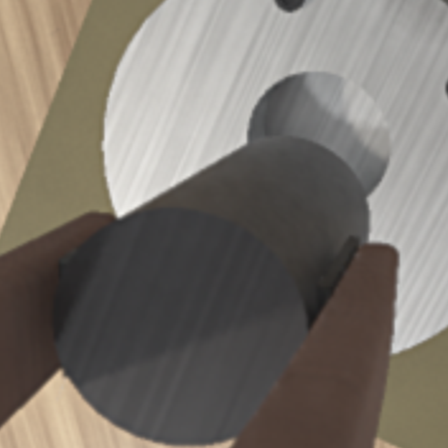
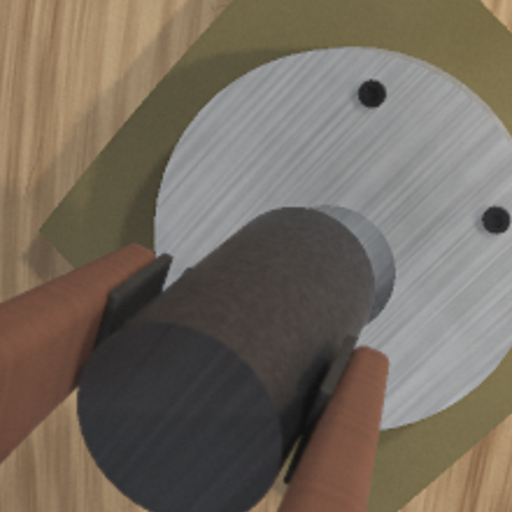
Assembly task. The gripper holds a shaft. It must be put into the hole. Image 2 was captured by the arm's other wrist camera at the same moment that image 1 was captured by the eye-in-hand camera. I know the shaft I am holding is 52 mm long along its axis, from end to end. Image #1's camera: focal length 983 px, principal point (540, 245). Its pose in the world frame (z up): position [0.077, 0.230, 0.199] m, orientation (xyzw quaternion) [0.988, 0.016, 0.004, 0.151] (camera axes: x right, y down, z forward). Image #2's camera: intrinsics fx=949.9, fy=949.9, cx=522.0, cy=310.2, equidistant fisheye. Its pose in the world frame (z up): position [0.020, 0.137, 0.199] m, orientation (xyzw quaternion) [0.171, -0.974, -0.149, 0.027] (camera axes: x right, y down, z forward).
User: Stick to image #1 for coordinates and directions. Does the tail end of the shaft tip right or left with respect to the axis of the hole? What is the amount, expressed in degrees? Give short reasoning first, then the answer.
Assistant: Leading end at (286, 219)
50 mm back along its center line: (187, 323)
If it were straight, that would be at (170, 350)
The difference has a component of 19.9 px right
At about 9.56 px/mm, that's 19.9 / 9.56 = 2.1 mm
Its tail end leans asin(2.1 / 50) = 2° that way, so its leading end points left
Final answer: 2 degrees right
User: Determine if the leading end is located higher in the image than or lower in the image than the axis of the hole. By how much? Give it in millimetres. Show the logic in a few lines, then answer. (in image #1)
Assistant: Leading end at (286, 219), hole at (318, 143)
Gap along the axis ≈ 29.3 mm
Pushed straight in, it lands at (326, 175)
Its miss has a component of 31.3 px down in the image
Scale that way ≈ 5.45 px/mm
Offset = 31.3 / 5.45 = 5.7 mm
Final answer: 5.7 mm lower
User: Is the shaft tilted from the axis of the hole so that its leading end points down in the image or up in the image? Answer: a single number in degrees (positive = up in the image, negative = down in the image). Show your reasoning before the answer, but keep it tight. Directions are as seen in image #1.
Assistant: Leading end at (286, 219)
50 mm back along its center line: (187, 323)
If it were straight, that would be at (170, 350)
The difference has a component of 25.7 px up in the image
At about 8.96 px/mm, that's 25.7 / 8.96 = 2.9 mm
Its tail end leans asin(2.9 / 50) = 3° that way, so its leading end points down in the image
Final answer: -3
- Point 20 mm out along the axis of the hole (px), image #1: (292, 168)
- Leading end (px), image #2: (298, 283)
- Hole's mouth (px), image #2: (329, 270)
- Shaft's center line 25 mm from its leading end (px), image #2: (249, 340)
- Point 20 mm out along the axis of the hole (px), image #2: (307, 300)
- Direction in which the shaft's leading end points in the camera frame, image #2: [0.06, -0.34, 0.94]
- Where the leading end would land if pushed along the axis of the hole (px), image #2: (332, 241)
